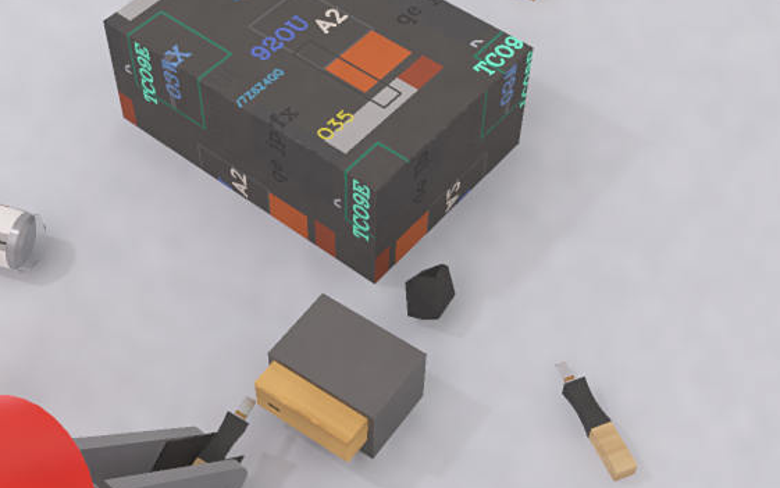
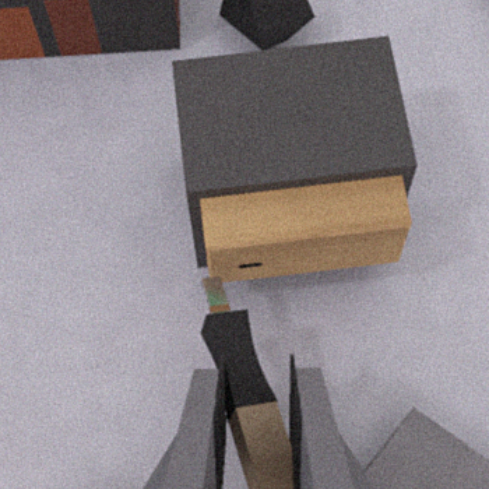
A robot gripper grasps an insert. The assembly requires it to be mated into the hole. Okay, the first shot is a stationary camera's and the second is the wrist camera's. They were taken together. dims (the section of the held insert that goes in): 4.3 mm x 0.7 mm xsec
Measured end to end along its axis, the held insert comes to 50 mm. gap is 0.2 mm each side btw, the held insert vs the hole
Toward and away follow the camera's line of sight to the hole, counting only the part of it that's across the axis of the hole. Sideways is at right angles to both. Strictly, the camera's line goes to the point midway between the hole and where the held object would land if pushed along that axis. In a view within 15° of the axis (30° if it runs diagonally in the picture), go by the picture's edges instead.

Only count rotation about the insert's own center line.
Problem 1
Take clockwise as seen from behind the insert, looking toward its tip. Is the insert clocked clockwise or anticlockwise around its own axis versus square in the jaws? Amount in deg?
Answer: Clockwise, 15°
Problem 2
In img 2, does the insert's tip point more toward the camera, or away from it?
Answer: Away
